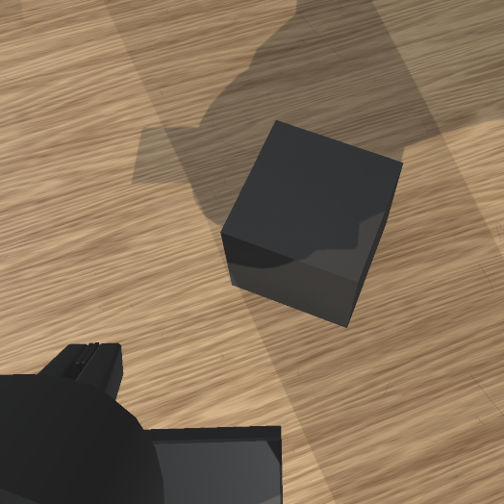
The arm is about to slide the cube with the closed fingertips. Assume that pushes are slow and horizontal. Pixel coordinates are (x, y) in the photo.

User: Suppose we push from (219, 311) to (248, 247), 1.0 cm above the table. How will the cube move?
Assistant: It slides, and turns clockwise by about 20° (seen from above).
